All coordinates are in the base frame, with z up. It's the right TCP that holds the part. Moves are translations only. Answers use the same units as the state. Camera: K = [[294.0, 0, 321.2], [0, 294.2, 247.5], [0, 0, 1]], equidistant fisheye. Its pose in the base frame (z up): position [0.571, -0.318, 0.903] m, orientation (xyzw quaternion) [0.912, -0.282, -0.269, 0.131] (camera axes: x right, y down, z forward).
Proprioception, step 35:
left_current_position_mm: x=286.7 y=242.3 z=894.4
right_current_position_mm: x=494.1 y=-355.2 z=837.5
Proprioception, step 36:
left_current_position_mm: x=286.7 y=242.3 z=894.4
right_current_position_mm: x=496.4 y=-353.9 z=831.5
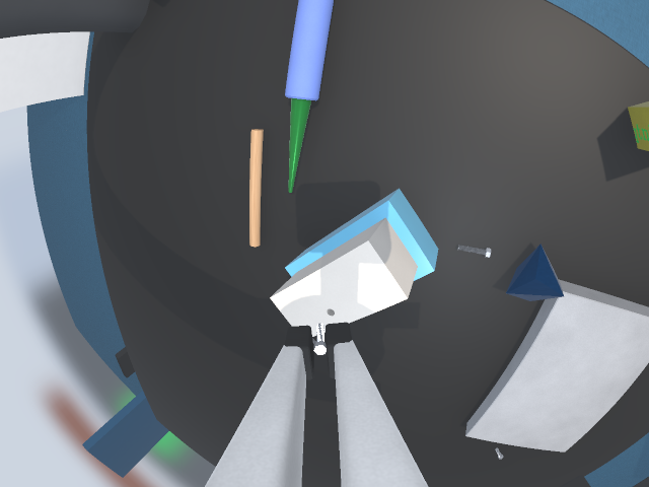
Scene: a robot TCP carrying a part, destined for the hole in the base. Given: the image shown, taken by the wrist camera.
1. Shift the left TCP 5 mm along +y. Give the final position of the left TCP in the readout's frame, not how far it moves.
x=286.7 y=247.3 z=894.4

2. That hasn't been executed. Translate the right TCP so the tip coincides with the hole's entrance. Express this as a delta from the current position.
x=-0.2 y=-0.3 z=-10.6
